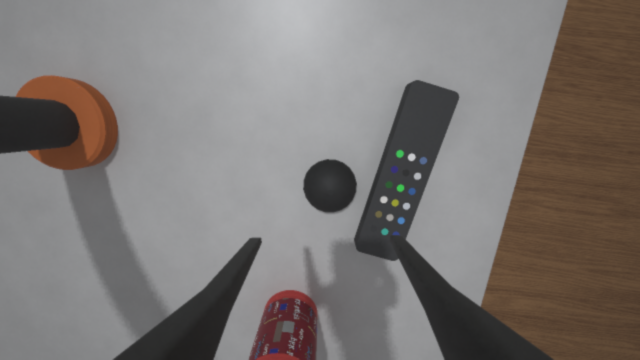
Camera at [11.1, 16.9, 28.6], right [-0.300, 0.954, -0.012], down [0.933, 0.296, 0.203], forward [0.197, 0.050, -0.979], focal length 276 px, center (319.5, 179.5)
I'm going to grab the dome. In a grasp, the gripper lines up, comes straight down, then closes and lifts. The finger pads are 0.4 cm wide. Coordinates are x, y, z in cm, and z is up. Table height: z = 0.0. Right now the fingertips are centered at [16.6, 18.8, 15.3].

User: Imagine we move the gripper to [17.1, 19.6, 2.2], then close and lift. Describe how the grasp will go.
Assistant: It slips out of the fingers as they lift.
